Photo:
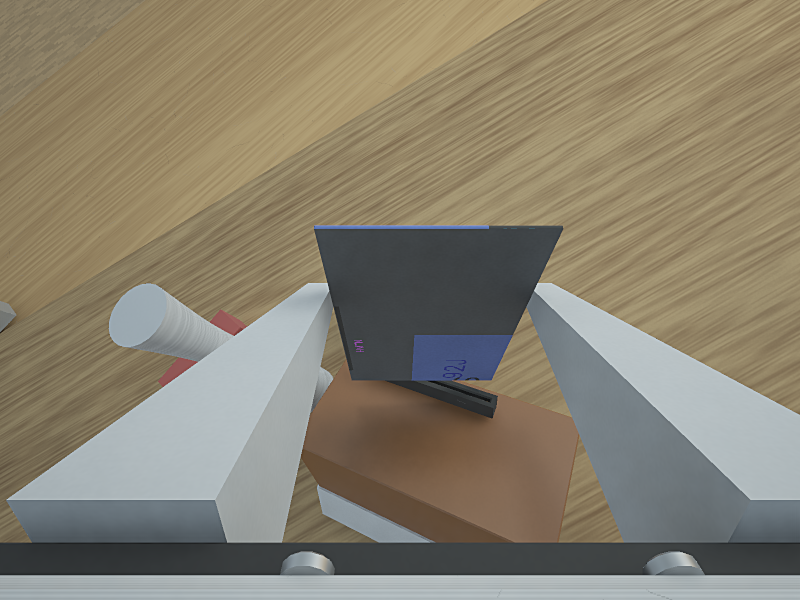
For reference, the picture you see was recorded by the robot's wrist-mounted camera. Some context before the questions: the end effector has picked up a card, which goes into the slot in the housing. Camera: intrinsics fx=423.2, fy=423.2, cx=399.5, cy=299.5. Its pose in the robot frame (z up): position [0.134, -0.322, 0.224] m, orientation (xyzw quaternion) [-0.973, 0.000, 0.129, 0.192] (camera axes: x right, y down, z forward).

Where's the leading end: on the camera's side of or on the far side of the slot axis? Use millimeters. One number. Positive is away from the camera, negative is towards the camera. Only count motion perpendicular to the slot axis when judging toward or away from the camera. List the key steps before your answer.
Leading end at (421, 379), slot at (425, 378)
Gap along the axis ≈ 7.4 mm
Pushed straight in, it lands at (422, 389)
Its miss has a component of 11.1 px towards the camera
Scale that way ≈ 2.14 px/mm
Offset = 11.1 / 2.14 = 5.2 mm
Final answer: -5.2

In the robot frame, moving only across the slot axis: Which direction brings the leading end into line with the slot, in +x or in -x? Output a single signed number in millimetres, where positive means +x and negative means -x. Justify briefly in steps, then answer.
Move right ≈ 1.4 mm, along [0.97, 0.14, -0.18]
Move away from the camera ≈ 5.2 mm, along [-0.19, 0.92, -0.33]
x: 1.4 × 0.97 + 5.2 × -0.19 = 0.4 mm
Final answer: +0.4

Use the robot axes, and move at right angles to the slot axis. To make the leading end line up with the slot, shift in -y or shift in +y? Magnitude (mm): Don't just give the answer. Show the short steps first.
Move right ≈ 1.4 mm, along [0.97, 0.14, -0.18]
Move away from the camera ≈ 5.2 mm, along [-0.19, 0.92, -0.33]
y: 1.4 × 0.14 + 5.2 × 0.92 = 5.0 mm
Final answer: +y, 5.0 mm

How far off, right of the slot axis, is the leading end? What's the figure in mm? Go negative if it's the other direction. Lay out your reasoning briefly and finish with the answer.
Leading end at (421, 379), slot at (425, 378)
Gap along the axis ≈ 7.4 mm
Pushed straight in, it lands at (422, 389)
Its miss has a component of 3.6 px left
Scale that way ≈ 2.48 px/mm
Offset = 3.6 / 2.48 = 1.5 mm
Final answer: -1.5

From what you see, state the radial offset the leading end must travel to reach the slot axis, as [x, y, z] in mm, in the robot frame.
[0.4, 5.0, -2.0]

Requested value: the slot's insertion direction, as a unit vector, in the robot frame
[-0.12, -0.36, -0.93]

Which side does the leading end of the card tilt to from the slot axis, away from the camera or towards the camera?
Away

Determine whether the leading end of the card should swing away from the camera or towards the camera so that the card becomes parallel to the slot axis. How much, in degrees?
Towards, 11 degrees

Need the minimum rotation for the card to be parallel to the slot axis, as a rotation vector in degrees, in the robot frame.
[-10, -6, 4]

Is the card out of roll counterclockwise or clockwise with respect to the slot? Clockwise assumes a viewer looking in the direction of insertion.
Counterclockwise

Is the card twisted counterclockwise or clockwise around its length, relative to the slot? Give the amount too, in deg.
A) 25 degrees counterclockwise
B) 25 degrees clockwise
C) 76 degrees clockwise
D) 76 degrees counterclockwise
A
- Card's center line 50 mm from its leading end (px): (429, 312)
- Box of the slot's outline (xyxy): [368, 358, 488, 400]
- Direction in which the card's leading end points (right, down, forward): [0.00, 0.54, 0.84]
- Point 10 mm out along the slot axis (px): (423, 364)
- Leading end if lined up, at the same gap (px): (424, 367)
